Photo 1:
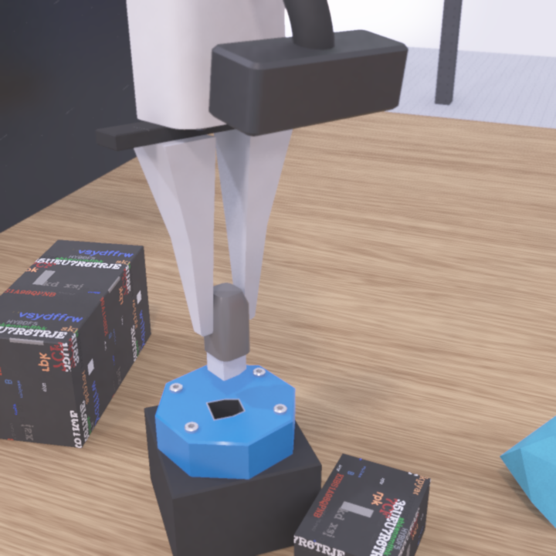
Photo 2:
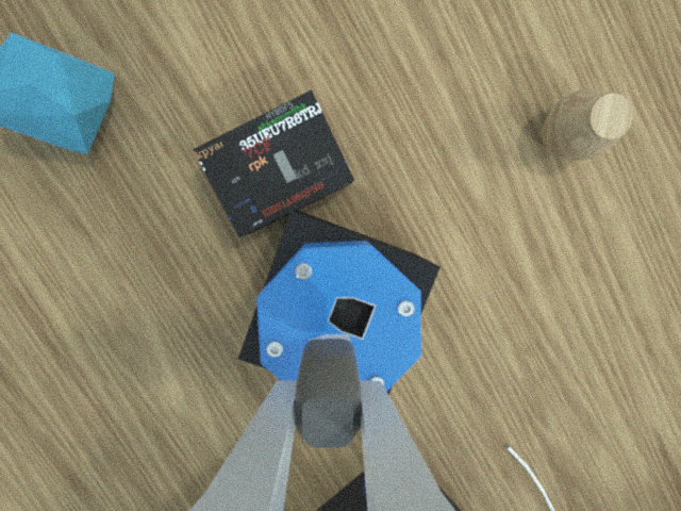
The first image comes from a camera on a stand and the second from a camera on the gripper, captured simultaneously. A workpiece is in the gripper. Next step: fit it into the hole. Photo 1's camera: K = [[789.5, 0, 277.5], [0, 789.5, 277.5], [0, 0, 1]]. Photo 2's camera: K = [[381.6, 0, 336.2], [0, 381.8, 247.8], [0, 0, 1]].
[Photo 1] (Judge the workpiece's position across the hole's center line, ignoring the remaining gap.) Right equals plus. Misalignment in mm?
1.6 mm
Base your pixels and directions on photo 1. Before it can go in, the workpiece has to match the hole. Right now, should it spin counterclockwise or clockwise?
clockwise
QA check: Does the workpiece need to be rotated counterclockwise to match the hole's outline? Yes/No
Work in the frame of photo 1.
No
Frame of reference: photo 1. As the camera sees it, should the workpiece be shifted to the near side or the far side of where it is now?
the near side
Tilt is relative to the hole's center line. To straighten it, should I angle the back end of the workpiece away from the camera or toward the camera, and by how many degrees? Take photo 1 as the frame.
Toward the camera, 2 degrees
